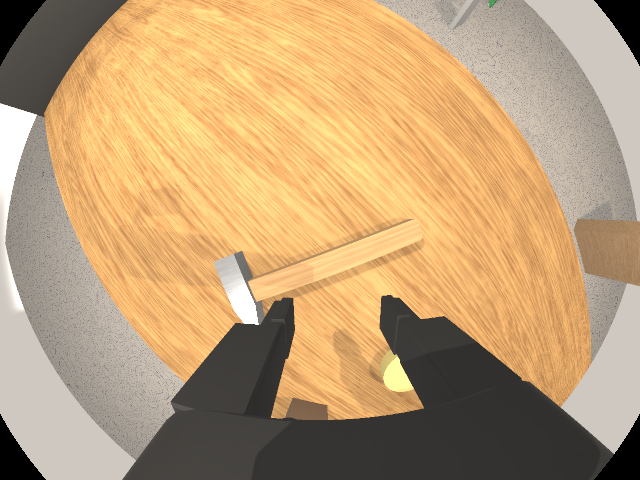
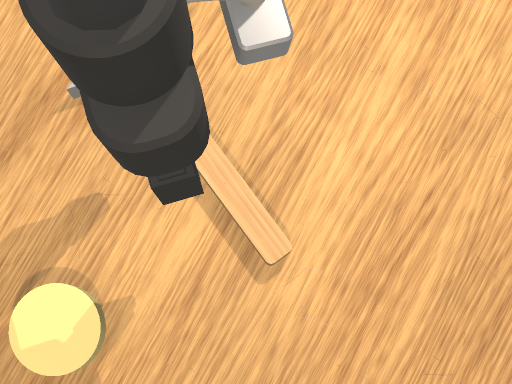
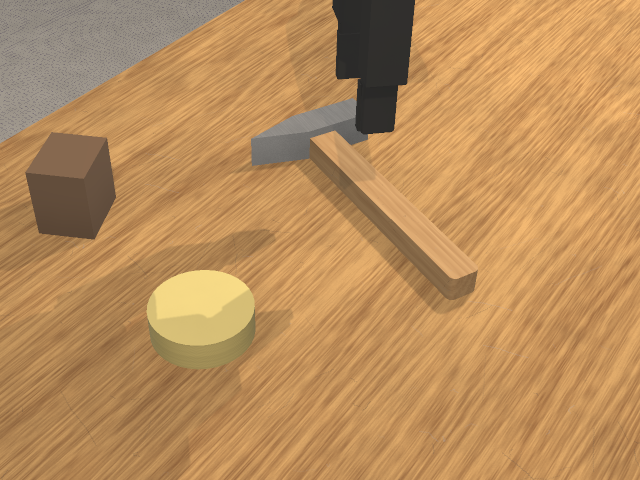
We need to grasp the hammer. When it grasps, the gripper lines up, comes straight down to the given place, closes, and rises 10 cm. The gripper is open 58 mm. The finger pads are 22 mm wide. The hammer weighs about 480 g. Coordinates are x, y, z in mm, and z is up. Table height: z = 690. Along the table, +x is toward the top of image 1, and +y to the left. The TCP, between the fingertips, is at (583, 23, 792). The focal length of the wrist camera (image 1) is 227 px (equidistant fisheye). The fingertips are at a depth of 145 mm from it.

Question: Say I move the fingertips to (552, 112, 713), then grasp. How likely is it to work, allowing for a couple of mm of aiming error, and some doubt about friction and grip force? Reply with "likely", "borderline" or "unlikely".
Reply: likely

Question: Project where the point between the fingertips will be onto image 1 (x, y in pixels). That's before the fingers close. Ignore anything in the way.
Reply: (248, 309)

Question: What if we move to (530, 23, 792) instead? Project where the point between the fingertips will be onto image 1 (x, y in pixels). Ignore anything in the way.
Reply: (335, 376)

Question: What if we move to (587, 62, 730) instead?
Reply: (290, 283)
